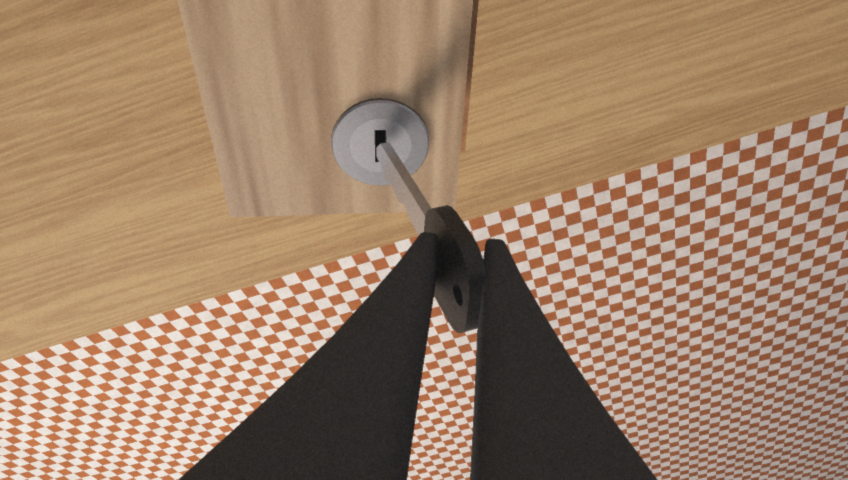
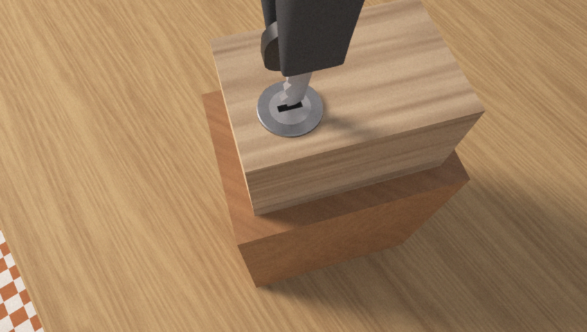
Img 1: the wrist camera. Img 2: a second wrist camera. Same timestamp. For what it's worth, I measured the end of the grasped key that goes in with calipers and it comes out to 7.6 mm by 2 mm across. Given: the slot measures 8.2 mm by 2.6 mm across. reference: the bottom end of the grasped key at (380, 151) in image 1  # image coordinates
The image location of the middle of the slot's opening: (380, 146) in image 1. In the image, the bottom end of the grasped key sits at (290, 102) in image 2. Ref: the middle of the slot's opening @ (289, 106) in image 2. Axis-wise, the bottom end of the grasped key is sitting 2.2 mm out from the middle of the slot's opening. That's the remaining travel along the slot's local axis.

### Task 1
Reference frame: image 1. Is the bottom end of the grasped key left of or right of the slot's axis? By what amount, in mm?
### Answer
0.0 mm

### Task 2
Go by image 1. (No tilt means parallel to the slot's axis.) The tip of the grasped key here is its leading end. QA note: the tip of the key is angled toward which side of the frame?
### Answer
Left

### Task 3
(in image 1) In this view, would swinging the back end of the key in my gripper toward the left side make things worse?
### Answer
No
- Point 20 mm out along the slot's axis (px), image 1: (384, 199)
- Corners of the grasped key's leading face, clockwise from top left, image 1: (376, 147), (385, 146), (385, 155), (376, 156)
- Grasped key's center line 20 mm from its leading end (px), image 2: (296, 77)
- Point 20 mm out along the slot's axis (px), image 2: (290, 65)
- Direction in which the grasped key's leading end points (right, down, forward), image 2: [-0.09, 0.17, 0.98]
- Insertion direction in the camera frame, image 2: [-0.02, 0.43, 0.90]
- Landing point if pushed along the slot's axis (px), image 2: (290, 106)
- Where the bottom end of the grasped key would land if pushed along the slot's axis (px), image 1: (380, 146)

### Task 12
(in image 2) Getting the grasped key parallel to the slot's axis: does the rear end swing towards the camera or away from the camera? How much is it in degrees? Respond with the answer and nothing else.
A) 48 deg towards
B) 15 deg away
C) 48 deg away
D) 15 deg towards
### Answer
B
